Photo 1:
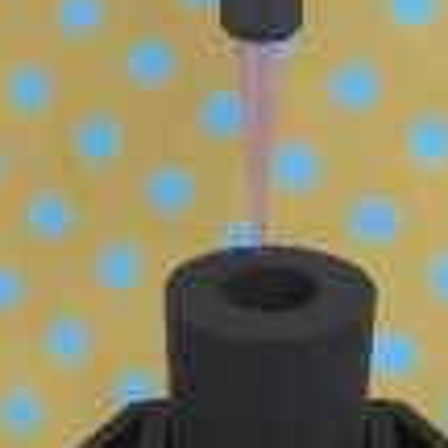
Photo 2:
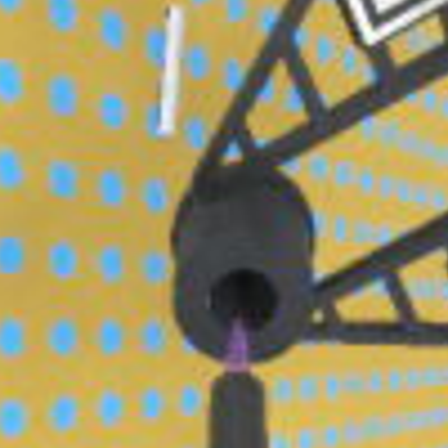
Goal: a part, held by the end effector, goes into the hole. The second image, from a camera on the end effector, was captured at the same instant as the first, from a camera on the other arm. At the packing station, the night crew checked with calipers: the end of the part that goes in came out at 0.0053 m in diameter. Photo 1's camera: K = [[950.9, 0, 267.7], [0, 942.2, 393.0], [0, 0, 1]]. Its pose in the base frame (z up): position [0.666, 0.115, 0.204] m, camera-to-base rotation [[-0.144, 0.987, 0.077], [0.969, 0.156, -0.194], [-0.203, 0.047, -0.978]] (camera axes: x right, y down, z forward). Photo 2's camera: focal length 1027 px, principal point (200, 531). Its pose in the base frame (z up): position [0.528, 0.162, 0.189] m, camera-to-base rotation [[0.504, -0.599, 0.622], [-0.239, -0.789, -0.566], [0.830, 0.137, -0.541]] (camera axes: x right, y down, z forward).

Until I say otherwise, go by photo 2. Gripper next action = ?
It's lined up and straight, so slide it straight in.
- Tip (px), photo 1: (260, 252)
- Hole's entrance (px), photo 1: (270, 288)
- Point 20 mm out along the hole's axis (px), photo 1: (272, 115)
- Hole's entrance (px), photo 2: (243, 301)
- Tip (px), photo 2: (238, 320)
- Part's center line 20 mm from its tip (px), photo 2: (237, 378)
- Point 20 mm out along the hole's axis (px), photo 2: (244, 356)
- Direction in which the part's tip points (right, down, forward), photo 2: [0.03, -0.60, 0.80]
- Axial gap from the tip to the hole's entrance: 4 mm
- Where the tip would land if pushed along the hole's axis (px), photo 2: (238, 311)
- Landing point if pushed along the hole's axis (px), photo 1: (259, 281)
